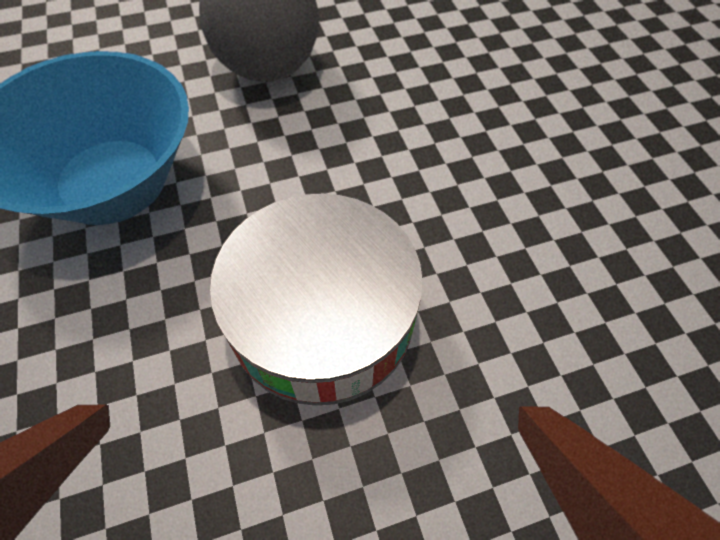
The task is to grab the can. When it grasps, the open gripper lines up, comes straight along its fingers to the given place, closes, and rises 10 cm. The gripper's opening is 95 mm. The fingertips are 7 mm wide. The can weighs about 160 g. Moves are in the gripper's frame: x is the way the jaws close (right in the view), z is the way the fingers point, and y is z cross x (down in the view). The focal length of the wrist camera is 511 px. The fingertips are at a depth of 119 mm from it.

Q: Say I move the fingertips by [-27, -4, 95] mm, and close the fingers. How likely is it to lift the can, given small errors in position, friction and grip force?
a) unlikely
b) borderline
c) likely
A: a
